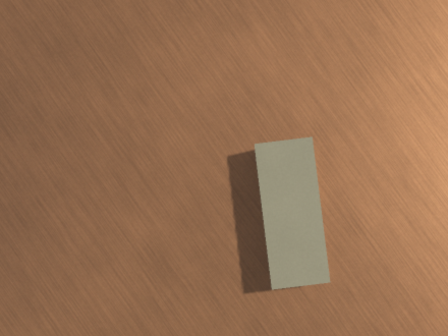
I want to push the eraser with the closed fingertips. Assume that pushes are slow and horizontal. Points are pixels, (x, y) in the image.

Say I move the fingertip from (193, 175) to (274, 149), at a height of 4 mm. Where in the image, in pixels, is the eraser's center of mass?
(292, 213)

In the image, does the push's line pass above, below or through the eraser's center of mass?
Above it

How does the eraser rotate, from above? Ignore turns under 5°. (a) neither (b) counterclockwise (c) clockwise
c
